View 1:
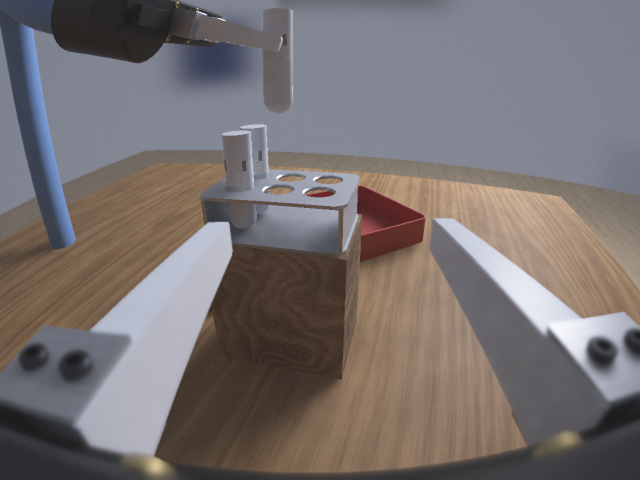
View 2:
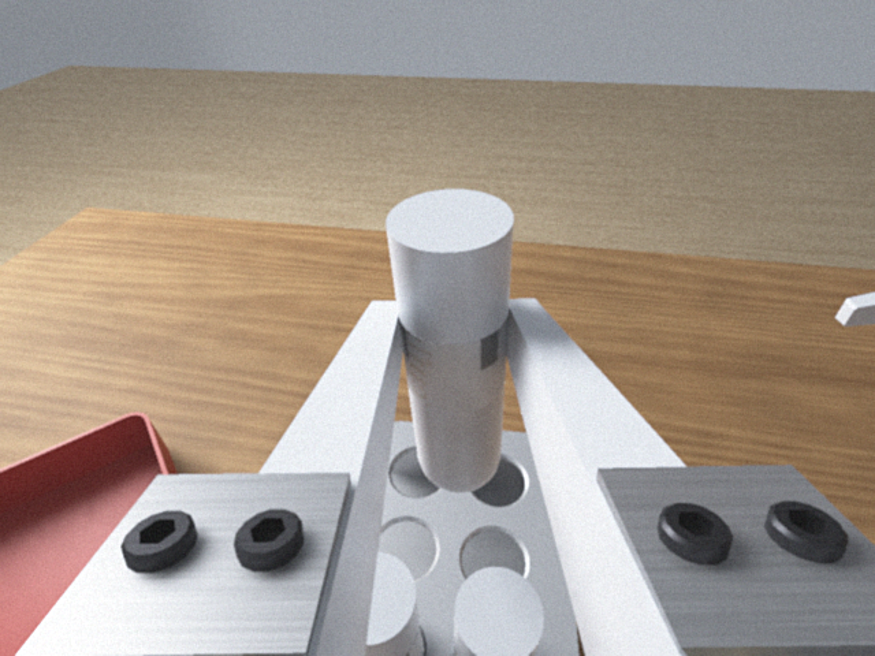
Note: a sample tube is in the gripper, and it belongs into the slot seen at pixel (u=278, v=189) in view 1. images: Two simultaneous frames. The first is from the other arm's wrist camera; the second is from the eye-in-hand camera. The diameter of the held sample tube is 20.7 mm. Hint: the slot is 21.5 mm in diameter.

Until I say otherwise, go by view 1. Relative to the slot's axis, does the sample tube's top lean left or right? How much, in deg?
right, 1 degree

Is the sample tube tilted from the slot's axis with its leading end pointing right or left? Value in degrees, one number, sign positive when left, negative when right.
1
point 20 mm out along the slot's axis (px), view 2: [497, 530]
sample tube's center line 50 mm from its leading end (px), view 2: [454, 328]
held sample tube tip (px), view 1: [278, 113]
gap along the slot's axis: 53.1 mm
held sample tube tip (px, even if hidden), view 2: [460, 472]
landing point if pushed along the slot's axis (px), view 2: [457, 560]
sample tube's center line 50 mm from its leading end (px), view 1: [277, 43]
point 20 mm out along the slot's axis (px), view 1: [277, 162]

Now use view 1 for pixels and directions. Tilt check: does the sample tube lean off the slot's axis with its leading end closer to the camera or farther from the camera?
closer
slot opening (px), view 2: [493, 559]

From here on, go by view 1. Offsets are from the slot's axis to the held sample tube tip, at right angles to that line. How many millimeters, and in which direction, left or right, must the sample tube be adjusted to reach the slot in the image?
2.2 mm, left

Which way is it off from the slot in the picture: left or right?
Right
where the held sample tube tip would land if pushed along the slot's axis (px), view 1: [281, 184]

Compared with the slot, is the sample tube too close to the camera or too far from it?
Too far

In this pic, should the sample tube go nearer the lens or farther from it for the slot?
Nearer
